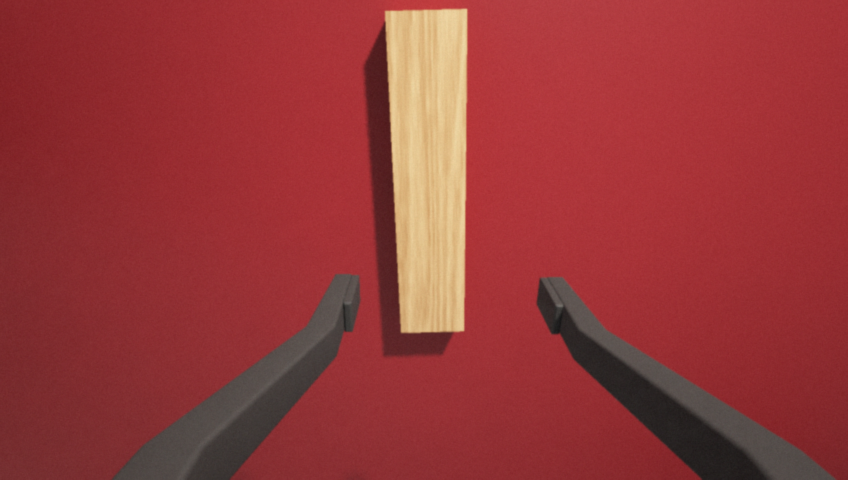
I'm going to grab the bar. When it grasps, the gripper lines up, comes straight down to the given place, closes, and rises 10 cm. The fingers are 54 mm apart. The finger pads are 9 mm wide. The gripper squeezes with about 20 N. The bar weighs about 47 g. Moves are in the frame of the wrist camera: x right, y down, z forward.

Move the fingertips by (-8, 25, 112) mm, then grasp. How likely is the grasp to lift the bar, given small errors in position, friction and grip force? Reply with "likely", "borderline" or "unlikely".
likely

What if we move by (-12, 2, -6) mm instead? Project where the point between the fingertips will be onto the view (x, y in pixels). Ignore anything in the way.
(409, 299)

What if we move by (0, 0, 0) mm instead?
(449, 288)

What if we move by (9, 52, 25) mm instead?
(468, 427)

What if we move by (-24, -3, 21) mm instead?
(376, 273)
